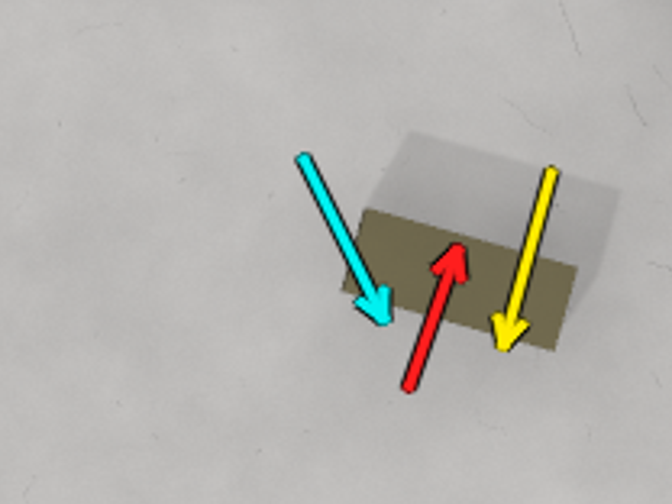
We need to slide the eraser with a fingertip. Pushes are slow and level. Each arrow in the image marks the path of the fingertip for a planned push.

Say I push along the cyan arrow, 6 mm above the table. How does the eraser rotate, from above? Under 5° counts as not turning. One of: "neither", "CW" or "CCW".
CCW
